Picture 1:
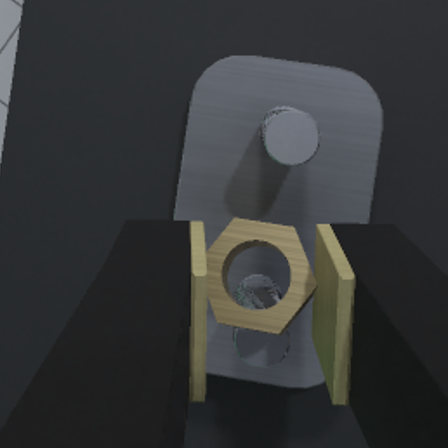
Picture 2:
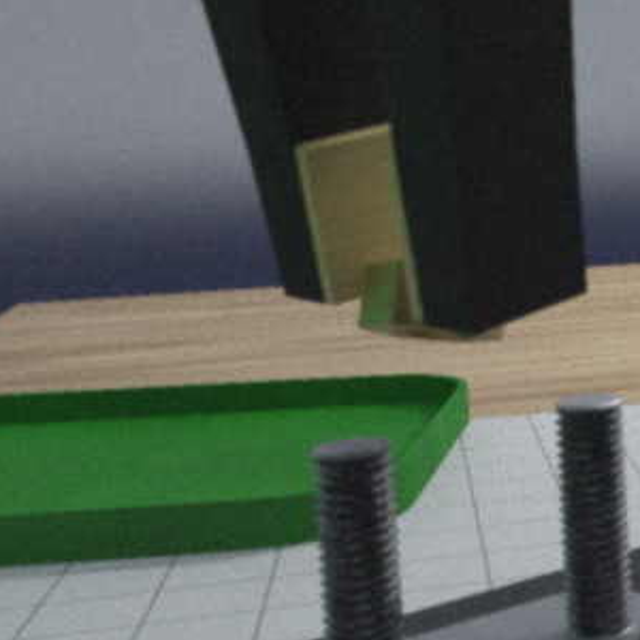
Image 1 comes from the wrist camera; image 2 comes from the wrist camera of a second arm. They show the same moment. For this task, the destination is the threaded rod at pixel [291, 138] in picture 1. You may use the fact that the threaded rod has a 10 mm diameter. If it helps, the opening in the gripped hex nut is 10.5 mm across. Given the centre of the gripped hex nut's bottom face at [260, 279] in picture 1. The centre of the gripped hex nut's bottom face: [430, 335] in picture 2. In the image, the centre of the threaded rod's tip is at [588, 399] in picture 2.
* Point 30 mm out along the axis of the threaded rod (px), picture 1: [303, 148]
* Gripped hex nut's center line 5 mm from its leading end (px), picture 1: [257, 276]
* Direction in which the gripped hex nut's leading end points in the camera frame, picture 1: [0.19, 0.26, 0.95]
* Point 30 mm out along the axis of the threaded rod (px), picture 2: [578, 191]
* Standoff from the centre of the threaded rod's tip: 12.1 mm
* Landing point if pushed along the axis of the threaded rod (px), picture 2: [436, 424]
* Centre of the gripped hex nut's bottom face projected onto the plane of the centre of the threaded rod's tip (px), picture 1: [259, 265]
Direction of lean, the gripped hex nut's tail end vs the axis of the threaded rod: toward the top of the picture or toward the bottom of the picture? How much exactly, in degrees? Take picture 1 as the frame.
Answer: Up, 16°
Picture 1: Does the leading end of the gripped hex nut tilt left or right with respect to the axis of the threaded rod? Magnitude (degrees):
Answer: Right, 6°
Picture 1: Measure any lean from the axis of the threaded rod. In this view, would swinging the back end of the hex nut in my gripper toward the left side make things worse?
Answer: Yes
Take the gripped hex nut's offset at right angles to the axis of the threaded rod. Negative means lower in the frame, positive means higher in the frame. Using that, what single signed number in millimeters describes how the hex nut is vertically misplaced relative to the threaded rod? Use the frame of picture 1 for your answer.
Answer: -21.9 mm
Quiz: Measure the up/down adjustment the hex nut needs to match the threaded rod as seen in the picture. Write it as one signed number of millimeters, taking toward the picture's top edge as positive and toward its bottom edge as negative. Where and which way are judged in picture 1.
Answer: +21.9 mm
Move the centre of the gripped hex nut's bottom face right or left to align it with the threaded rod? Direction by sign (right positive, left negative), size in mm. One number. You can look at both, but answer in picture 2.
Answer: 20.6
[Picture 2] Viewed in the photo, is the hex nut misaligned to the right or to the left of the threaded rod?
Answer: Left
